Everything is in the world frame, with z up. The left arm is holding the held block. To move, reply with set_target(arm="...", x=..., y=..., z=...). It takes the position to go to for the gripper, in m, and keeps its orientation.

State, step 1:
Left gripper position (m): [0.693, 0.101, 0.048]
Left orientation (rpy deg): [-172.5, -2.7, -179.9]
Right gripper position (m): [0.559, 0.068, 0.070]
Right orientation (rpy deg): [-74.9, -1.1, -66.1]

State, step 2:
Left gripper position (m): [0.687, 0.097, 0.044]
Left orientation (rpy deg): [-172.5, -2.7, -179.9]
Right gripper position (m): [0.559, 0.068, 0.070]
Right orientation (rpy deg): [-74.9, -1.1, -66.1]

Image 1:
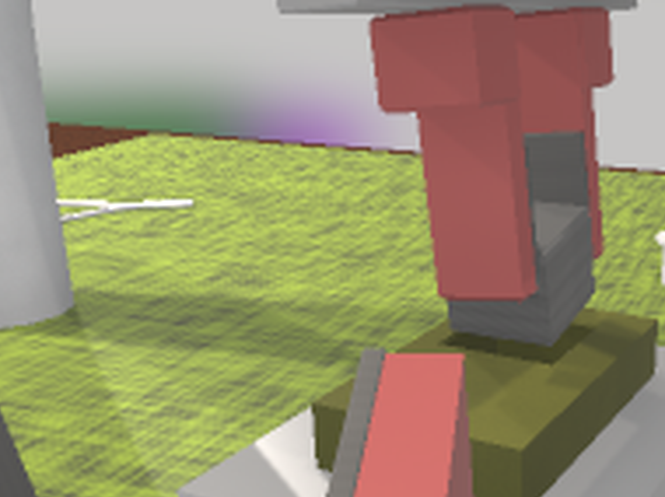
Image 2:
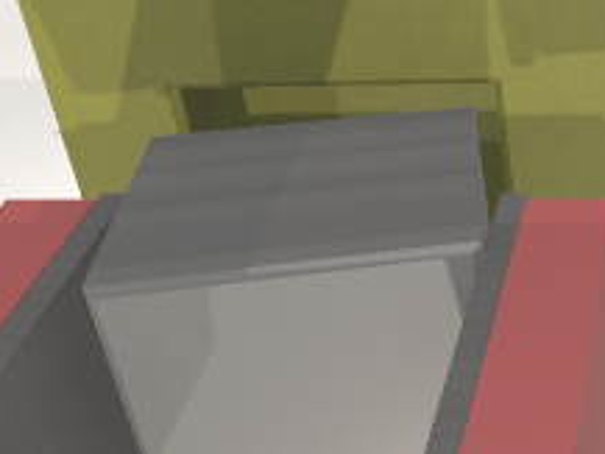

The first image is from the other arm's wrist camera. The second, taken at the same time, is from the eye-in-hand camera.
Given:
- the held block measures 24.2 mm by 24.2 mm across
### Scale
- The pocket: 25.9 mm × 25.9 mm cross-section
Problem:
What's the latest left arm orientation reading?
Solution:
[-172.5, -2.7, -179.9]
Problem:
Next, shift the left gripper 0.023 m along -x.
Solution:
set_target(arm="left", x=0.664, y=0.097, z=0.044)
